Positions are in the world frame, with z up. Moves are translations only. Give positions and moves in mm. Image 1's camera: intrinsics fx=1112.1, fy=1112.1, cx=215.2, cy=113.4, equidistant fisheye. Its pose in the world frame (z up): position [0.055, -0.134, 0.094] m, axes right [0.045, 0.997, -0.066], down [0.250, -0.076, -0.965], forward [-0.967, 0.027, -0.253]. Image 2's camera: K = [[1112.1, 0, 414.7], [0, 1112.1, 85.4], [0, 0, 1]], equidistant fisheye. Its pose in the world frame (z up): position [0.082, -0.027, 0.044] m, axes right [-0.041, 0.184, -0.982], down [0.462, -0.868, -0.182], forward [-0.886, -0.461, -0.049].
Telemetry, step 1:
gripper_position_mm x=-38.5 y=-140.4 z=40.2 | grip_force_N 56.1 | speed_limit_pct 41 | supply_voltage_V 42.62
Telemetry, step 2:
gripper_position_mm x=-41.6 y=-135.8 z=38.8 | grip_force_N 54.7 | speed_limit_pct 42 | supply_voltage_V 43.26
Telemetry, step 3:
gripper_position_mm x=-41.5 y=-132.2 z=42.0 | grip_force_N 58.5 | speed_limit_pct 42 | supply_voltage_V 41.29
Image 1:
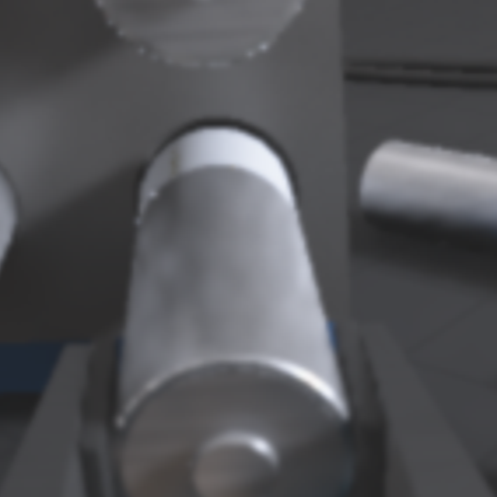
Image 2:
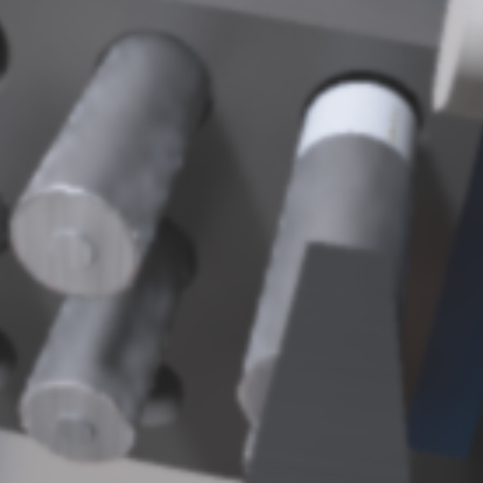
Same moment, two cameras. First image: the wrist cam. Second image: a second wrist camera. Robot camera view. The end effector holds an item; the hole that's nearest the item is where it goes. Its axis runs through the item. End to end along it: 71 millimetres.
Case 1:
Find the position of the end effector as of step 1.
x=-38.5 y=-140.4 z=40.2
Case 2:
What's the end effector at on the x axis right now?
-41.5 mm
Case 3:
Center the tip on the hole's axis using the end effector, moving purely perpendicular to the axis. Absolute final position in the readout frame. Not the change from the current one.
x=-41.5 y=-132.1 z=41.7
